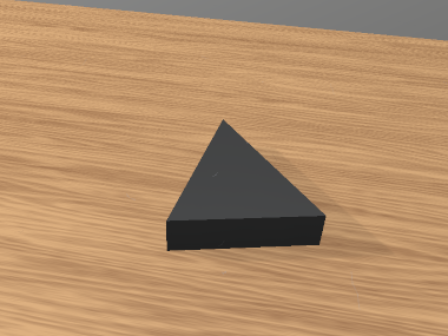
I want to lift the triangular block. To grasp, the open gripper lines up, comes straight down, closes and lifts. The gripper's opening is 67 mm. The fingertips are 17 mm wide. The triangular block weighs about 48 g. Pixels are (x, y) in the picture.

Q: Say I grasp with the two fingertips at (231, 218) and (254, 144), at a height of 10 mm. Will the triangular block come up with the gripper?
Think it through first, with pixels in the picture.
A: Way in: a finger hits the triangular block at (253, 211).
Answer: No
